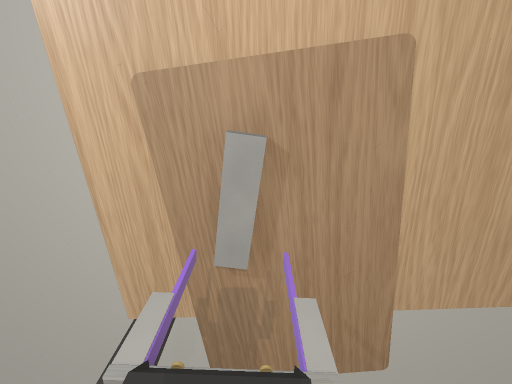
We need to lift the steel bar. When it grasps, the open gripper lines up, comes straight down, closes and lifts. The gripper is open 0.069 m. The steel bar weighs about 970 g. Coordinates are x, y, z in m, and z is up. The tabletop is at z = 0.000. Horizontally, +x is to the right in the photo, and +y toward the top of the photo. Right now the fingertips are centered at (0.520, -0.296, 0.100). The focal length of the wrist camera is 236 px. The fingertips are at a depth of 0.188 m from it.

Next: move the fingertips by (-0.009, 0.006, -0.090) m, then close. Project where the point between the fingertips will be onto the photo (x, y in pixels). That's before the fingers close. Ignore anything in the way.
(238, 205)

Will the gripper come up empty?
No

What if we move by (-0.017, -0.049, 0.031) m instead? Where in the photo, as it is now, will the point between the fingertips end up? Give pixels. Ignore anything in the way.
(216, 335)

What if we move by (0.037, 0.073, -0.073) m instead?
(281, 148)
